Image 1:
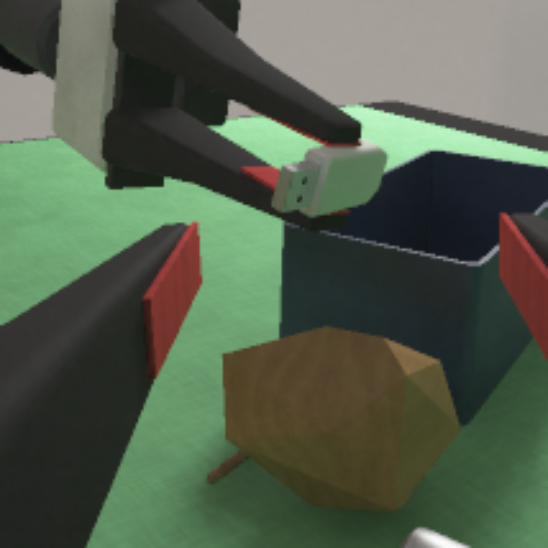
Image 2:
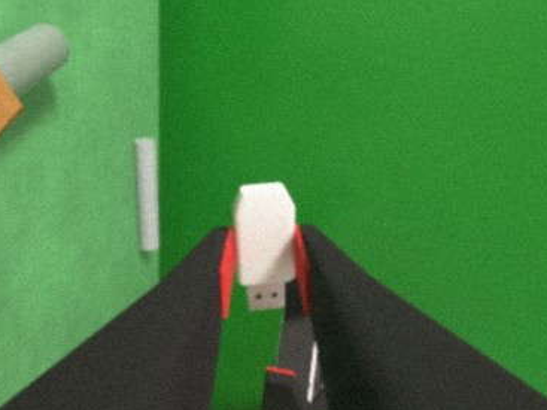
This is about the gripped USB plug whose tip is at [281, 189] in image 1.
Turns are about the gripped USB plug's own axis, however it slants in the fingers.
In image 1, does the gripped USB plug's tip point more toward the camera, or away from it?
toward

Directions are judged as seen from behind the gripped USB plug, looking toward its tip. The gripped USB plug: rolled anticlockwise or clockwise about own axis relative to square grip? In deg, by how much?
7° anticlockwise
